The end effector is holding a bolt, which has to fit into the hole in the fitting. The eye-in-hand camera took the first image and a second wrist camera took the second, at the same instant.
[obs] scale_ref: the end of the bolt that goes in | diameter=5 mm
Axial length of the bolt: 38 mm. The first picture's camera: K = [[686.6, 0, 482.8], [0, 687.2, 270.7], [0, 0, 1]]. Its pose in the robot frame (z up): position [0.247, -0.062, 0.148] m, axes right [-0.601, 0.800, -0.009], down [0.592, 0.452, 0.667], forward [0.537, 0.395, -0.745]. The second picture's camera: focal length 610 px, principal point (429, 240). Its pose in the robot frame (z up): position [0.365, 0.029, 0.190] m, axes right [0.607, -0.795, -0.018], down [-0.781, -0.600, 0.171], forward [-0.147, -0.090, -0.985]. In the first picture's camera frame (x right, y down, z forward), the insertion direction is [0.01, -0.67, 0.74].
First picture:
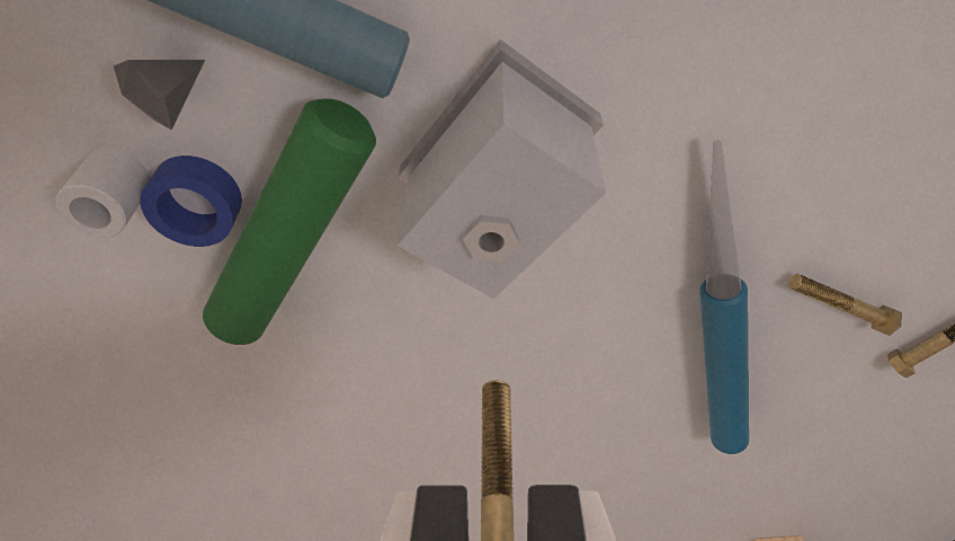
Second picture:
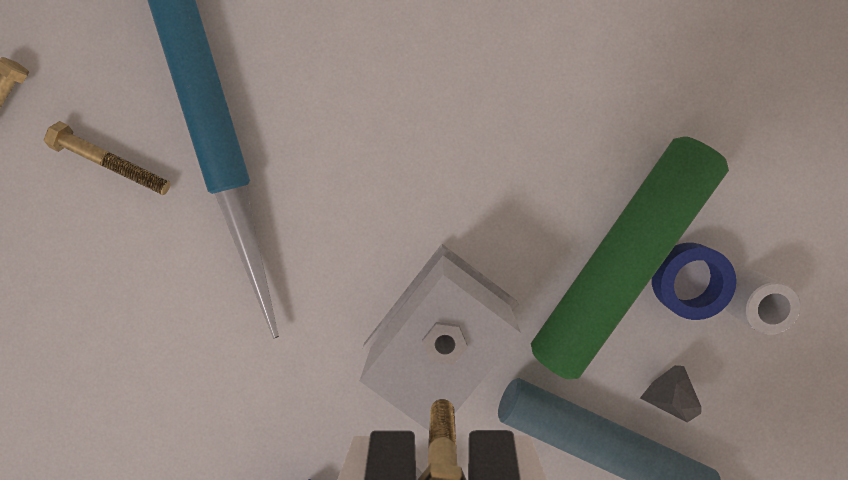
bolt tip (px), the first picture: (496, 387)
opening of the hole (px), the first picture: (491, 242)
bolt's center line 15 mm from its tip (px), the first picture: (496, 468)
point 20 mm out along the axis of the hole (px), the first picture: (491, 308)
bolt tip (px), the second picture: (442, 410)
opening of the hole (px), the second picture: (444, 344)
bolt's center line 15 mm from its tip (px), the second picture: (442, 439)
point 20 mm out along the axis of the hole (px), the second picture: (445, 373)
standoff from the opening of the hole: 39 mm
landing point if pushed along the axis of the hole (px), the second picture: (441, 345)
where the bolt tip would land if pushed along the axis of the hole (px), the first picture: (495, 241)
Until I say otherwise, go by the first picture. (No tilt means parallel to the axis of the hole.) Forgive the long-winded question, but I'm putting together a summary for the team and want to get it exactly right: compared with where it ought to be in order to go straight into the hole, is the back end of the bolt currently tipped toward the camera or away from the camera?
Away
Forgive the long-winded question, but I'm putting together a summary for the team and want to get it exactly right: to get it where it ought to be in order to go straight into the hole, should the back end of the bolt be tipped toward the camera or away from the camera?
Toward
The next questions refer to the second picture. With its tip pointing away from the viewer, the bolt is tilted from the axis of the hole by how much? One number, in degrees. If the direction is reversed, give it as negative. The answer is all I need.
5.7
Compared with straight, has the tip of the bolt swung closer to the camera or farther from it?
farther
